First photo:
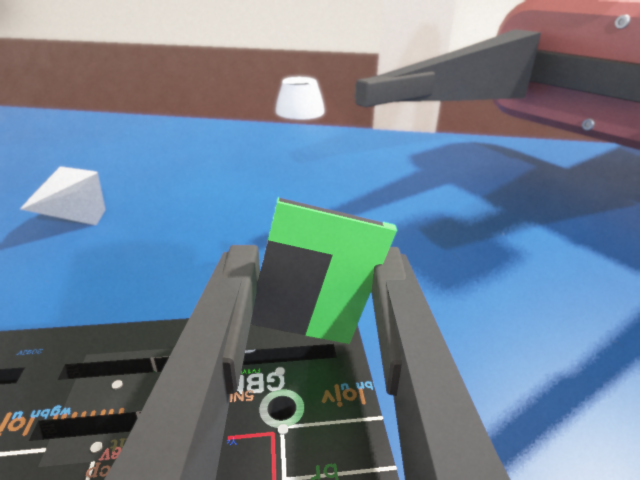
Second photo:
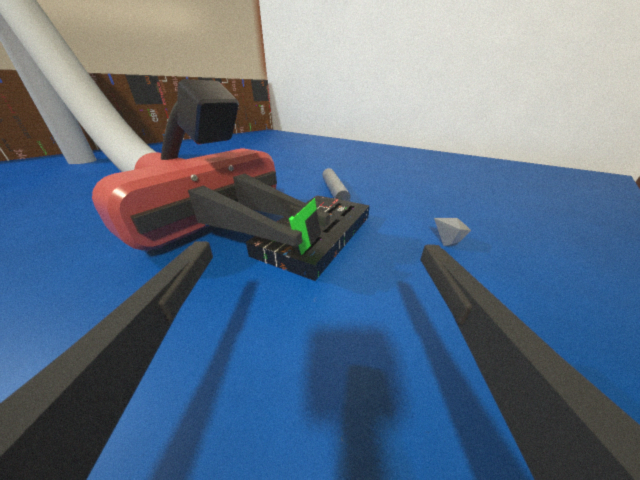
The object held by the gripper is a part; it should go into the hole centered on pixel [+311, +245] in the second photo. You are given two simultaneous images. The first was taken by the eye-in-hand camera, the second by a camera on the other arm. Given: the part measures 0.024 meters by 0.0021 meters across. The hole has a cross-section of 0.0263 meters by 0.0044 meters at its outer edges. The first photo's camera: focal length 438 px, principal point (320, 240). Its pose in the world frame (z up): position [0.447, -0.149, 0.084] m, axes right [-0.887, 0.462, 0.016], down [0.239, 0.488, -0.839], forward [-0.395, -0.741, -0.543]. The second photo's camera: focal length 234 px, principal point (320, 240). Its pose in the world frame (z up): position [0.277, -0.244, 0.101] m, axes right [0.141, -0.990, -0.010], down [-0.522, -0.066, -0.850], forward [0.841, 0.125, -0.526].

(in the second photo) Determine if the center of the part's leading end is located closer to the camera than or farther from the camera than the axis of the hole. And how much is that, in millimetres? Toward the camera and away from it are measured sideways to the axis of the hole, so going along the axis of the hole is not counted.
5 mm closer

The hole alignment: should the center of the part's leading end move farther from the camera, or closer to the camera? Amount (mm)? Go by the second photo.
5 mm farther

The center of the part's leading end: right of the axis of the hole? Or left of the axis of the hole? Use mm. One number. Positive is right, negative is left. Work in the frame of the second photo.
-1

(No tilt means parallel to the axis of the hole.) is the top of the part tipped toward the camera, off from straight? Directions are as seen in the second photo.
yes

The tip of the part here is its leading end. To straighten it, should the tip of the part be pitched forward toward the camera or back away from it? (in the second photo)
The tip should be pitched forward toward the camera.

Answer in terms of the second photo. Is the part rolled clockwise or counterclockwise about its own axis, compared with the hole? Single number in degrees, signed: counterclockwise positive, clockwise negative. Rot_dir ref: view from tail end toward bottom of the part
-7

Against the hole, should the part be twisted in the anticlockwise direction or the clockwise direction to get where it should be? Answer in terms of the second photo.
anticlockwise

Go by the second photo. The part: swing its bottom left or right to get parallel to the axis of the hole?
left
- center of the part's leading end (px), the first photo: (299, 331)
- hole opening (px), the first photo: (279, 354)
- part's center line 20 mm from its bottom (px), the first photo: (322, 262)
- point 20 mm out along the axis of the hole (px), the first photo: (275, 287)
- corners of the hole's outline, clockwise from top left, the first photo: (222, 352), (334, 343), (336, 357), (220, 367)
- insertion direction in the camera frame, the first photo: [-0.02, 0.84, 0.54]
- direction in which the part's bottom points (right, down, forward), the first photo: [-0.26, 0.82, 0.50]
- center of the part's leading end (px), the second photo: (310, 243)
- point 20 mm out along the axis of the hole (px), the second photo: (310, 221)
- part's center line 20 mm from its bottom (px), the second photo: (305, 222)
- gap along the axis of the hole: 5 mm
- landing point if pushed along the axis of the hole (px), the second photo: (310, 249)
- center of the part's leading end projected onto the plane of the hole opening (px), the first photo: (299, 345)
